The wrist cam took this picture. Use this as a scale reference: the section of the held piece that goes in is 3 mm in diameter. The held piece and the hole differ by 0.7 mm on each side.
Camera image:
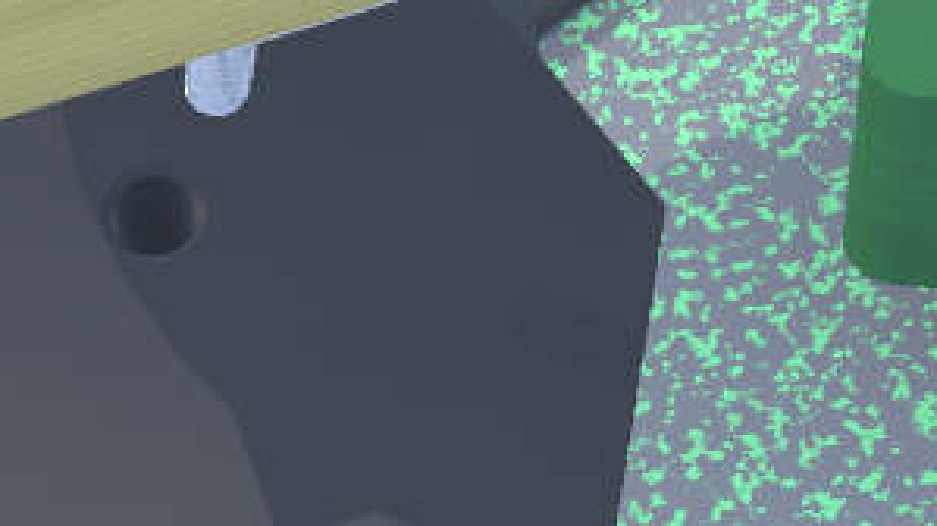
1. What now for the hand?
Swing the held piece's tail end 5.6 deg left and 3.6 deg away from the camera, pivoting on its leading end. Shift the held piece 3.5 mm left and 1.5 mm towards the camera. Then guide it straight in.
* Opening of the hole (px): (153, 212)
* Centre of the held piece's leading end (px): (216, 88)
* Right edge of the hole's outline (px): (197, 207)
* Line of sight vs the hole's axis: 28.1 deg
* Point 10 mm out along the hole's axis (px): (140, 105)
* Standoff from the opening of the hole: 8.3 mm
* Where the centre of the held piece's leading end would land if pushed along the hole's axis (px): (220, 177)
